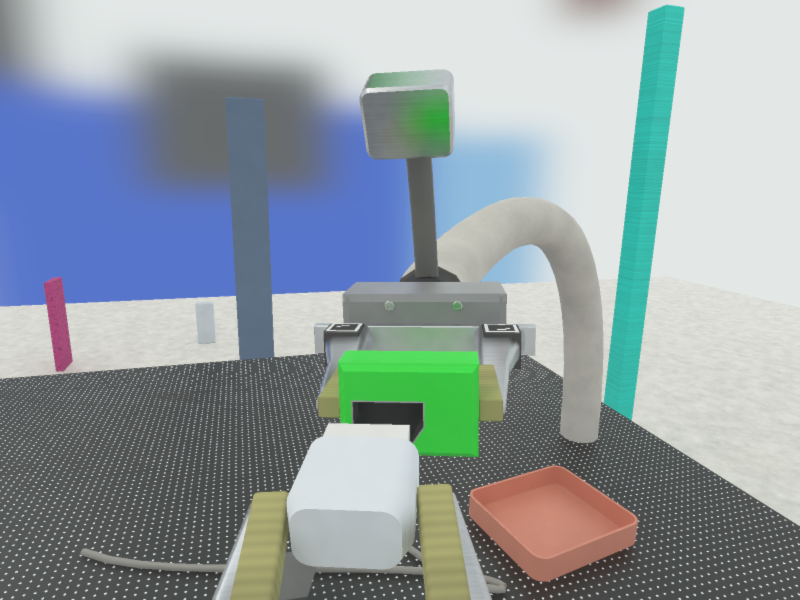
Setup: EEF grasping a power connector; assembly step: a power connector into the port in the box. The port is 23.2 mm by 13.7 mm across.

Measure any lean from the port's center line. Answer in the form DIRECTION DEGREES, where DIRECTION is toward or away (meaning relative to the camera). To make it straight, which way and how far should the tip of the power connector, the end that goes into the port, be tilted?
away 5
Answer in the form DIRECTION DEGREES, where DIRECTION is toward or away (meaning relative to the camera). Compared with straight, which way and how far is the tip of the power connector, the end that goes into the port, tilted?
toward 5
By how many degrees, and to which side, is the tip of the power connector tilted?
2° to the left
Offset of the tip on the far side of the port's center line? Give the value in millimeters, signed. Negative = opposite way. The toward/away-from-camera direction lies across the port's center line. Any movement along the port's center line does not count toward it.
-4.1
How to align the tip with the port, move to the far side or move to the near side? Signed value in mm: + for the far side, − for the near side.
+4.1
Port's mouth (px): (388, 422)
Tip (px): (369, 444)
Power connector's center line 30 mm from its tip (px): (351, 516)
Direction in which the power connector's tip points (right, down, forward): [0.08, -0.28, 0.96]
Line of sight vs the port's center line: 25°
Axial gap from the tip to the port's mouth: 26.2 mm
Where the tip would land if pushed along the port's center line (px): (381, 407)
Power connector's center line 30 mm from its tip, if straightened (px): (349, 506)
